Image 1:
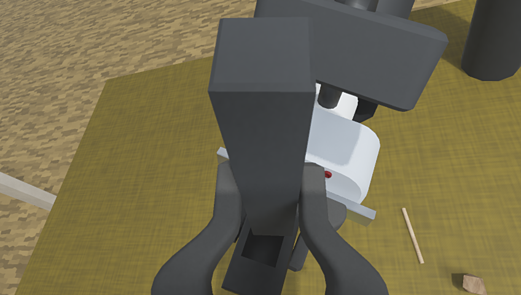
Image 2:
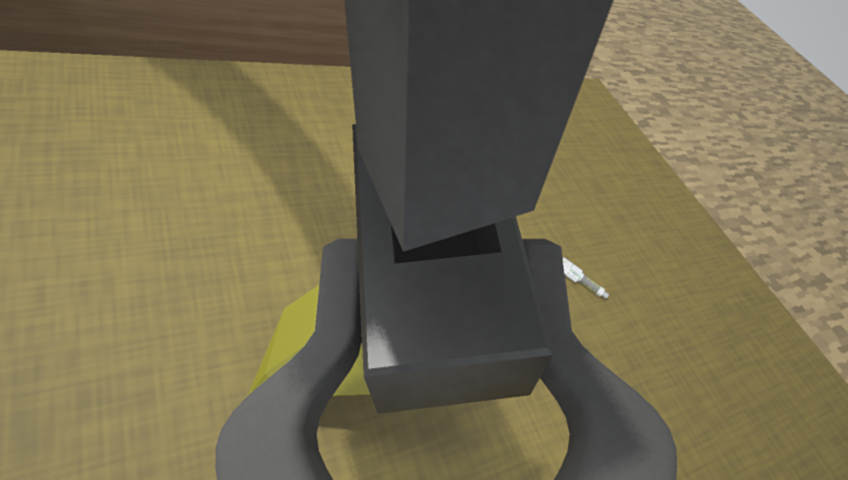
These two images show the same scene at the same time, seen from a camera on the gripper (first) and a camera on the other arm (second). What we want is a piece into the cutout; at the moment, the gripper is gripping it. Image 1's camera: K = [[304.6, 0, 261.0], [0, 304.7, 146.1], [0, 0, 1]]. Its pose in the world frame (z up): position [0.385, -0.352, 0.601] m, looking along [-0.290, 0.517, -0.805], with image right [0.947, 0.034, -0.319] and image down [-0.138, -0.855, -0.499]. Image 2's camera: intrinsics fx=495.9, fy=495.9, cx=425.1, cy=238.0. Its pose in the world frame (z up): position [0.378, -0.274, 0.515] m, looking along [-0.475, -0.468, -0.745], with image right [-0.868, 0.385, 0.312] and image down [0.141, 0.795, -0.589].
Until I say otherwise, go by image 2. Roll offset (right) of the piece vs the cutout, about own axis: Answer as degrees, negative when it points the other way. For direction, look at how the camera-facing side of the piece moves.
15.4
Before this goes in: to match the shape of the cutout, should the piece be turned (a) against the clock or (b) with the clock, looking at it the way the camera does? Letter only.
b
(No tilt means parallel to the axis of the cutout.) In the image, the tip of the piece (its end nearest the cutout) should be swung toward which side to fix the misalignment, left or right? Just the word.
right
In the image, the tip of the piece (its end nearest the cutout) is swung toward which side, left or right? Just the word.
left
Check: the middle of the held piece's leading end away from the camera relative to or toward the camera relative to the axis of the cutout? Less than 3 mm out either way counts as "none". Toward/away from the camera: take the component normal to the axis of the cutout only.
toward
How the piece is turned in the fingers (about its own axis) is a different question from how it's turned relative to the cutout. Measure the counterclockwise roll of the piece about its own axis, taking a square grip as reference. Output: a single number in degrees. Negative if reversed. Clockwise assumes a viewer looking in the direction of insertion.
-1.3
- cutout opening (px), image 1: (263, 244)
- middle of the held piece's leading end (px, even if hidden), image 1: (273, 216)
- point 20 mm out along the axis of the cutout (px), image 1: (264, 235)
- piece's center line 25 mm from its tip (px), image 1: (272, 198)
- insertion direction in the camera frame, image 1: [-0.01, 0.47, 0.88]
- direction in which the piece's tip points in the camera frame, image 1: [0.05, 0.48, 0.87]
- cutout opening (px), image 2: (441, 214)
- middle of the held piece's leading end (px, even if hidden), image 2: (442, 183)
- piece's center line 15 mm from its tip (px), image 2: (453, 88)
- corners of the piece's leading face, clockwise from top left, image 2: (367, 156), (470, 130), (521, 211), (408, 246)
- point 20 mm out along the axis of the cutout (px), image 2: (442, 128)
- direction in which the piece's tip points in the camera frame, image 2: [-0.05, 0.56, 0.83]
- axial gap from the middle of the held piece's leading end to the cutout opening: 19 mm
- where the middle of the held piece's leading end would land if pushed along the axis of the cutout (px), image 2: (440, 261)
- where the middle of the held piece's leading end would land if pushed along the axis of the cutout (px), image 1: (271, 227)
